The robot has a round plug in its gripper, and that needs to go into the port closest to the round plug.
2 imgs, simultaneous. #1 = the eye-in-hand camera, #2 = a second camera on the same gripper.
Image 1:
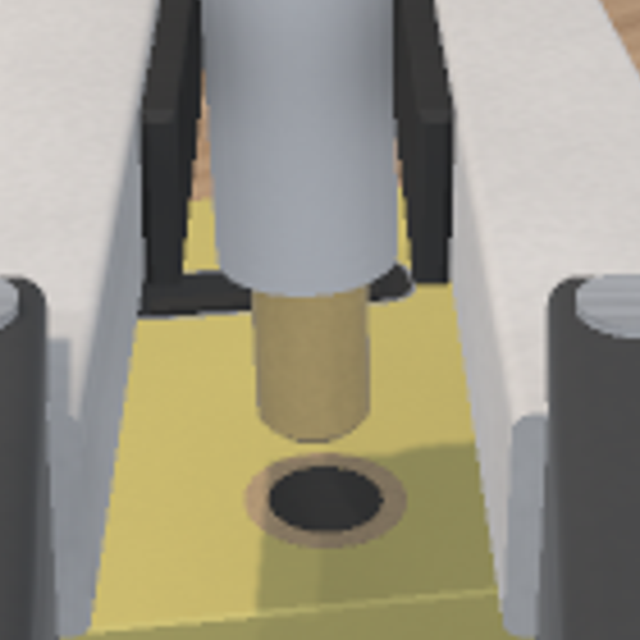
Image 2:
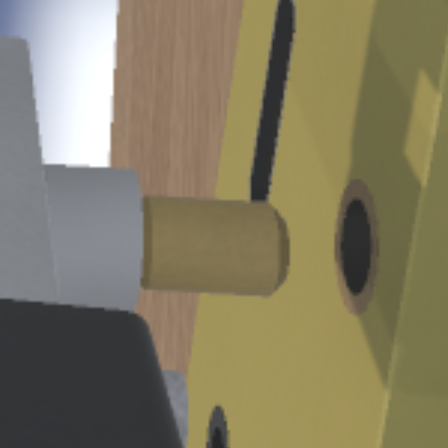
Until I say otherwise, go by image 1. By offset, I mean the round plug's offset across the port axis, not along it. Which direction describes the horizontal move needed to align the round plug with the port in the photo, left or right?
Right
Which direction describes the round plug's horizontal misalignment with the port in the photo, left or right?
Left
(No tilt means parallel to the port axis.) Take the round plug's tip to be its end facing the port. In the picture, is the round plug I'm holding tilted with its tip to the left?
No
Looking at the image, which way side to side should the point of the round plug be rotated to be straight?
Left
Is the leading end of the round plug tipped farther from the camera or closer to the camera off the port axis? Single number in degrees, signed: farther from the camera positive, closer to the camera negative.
0
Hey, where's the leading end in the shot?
(314, 422)
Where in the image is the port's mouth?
(325, 499)
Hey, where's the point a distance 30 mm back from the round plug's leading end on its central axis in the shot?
(297, 41)
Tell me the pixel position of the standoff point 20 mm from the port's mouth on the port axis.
(326, 261)
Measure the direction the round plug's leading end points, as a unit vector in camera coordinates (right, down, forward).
[0.04, 0.93, 0.37]
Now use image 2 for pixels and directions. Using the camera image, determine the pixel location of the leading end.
(281, 249)
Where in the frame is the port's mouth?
(356, 246)
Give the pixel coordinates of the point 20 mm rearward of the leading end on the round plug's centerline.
(66, 237)
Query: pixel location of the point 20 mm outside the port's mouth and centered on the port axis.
(143, 226)
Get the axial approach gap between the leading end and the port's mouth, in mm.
7.0 mm
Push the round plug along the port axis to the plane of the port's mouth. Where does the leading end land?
(355, 256)
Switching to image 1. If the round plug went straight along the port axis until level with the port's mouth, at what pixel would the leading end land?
(314, 502)
